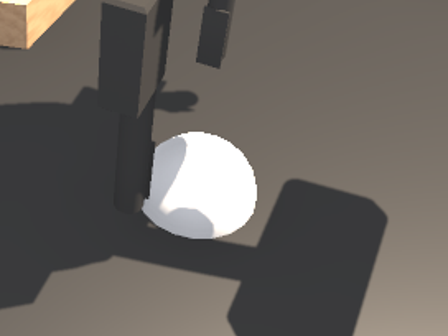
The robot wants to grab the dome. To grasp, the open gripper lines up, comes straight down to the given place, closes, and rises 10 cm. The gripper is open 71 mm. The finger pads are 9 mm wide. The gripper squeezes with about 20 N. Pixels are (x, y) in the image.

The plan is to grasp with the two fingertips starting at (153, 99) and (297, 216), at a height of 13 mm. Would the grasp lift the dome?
No
